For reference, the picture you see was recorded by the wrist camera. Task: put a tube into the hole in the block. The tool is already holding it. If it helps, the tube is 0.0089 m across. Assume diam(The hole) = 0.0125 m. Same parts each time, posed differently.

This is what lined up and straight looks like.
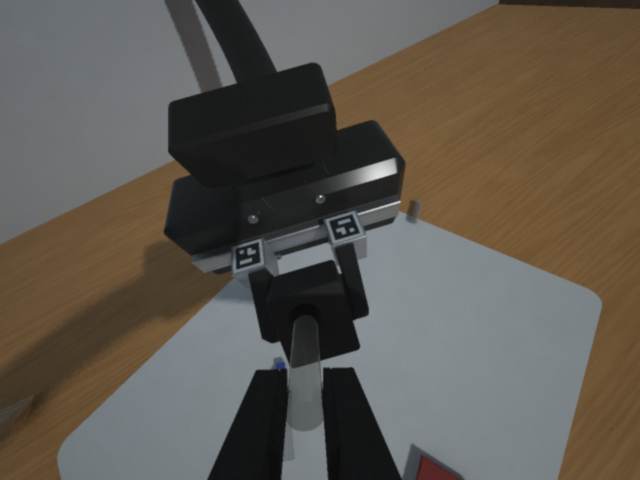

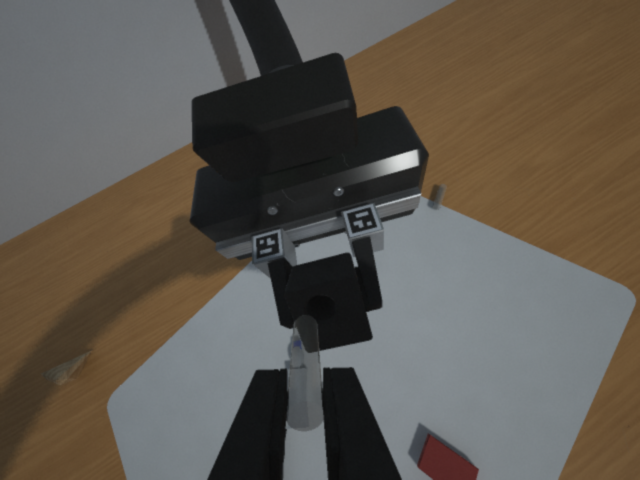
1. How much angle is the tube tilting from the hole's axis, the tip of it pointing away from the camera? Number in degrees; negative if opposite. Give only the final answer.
5
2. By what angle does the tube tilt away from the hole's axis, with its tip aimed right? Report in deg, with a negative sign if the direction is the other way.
-4
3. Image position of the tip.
(305, 324)
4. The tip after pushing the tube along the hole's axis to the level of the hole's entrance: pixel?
(307, 309)
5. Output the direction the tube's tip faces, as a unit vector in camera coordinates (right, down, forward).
[-0.06, -0.25, 0.97]

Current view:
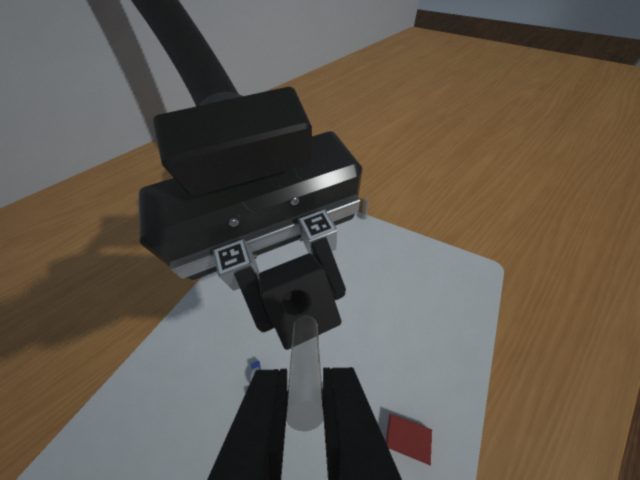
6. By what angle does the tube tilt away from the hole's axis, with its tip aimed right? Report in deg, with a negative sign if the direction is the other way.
13
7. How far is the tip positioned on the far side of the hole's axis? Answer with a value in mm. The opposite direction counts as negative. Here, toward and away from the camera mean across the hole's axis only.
-2.0
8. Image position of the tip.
(305, 324)
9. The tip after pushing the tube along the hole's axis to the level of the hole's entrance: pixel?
(295, 299)
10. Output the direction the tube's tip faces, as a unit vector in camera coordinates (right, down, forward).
[-0.06, -0.25, 0.97]

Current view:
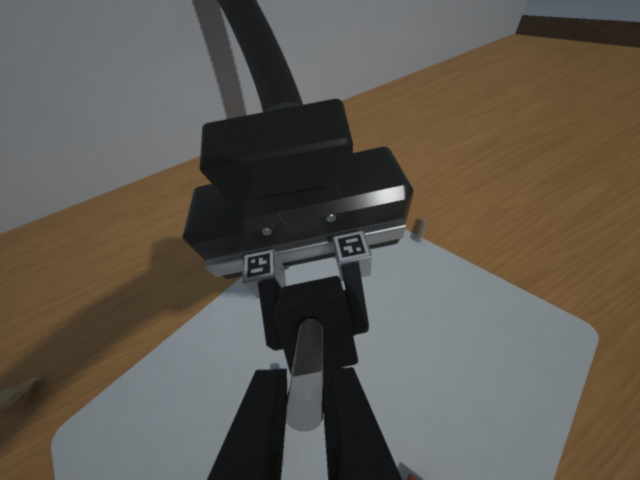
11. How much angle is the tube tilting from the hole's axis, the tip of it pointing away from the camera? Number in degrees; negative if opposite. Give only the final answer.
2
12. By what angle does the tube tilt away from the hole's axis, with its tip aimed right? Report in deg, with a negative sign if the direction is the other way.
2
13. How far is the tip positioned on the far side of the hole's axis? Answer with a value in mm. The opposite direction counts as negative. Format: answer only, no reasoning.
-6.5
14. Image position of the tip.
(311, 328)
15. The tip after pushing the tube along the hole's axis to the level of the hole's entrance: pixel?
(311, 316)
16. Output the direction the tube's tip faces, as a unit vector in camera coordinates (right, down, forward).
[0.01, -0.19, 0.98]

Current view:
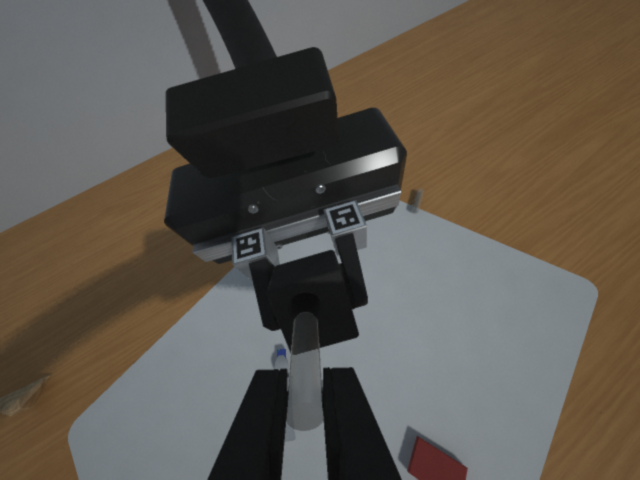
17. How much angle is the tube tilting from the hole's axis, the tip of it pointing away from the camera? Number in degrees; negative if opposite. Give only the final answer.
0
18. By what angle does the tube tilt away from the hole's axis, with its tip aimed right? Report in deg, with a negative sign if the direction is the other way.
0
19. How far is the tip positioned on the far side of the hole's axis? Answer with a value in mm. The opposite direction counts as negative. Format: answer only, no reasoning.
1.6
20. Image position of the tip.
(305, 321)
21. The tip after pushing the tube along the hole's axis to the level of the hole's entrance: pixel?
(305, 311)
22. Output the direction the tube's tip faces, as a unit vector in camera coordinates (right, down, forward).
[-0.05, -0.30, 0.95]

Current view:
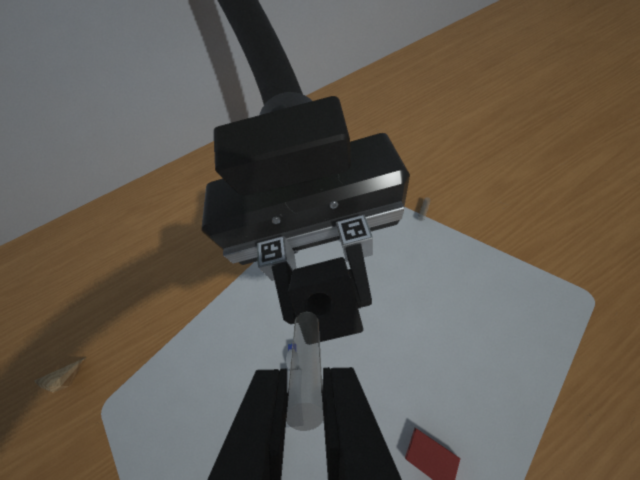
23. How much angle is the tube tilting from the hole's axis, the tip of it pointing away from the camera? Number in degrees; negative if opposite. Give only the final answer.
0
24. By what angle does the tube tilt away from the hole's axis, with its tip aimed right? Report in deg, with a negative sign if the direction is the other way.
-2
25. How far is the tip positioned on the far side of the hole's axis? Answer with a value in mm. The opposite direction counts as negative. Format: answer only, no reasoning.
-8.4
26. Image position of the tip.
(306, 320)
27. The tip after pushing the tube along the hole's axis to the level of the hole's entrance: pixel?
(308, 289)
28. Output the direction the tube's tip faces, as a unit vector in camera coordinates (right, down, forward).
[-0.04, -0.30, 0.95]

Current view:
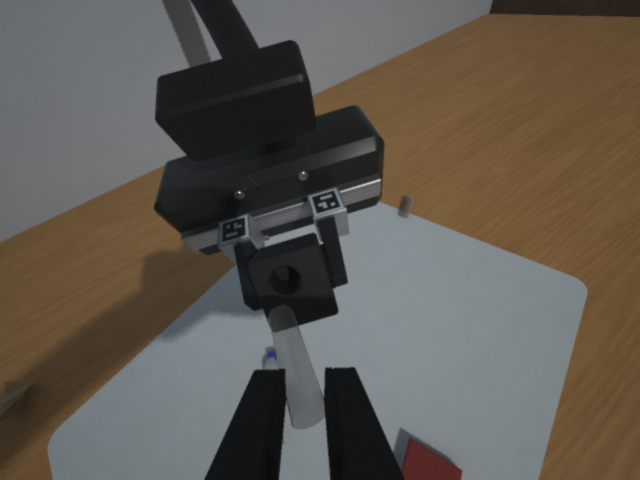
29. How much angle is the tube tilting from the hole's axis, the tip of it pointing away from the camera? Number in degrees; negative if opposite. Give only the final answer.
-9
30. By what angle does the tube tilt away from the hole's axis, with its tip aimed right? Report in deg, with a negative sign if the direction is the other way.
-19
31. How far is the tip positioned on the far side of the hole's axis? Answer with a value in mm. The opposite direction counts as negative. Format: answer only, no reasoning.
6.7
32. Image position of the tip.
(280, 313)
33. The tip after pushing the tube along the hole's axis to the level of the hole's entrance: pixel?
(283, 297)
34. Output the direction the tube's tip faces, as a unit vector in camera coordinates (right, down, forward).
[-0.34, -0.42, 0.84]

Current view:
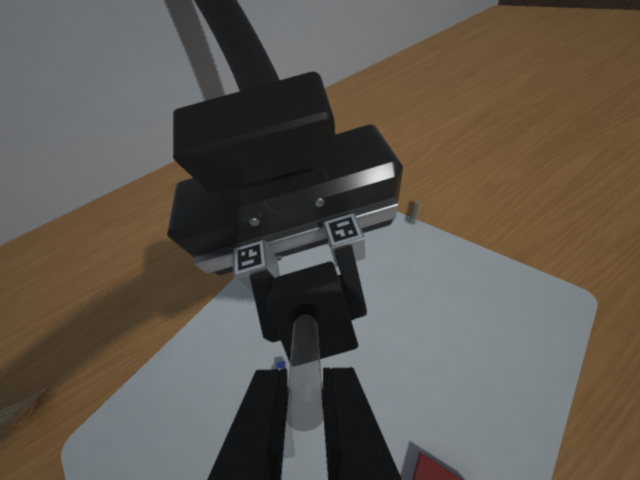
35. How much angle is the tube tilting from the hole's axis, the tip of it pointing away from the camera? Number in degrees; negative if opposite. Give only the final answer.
0
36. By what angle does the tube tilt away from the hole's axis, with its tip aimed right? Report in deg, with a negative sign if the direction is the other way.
0
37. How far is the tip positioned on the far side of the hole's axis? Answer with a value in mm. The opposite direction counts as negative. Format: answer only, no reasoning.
-1.8
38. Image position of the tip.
(305, 324)
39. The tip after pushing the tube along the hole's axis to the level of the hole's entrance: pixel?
(305, 314)
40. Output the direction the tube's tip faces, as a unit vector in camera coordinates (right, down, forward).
[-0.06, -0.25, 0.97]
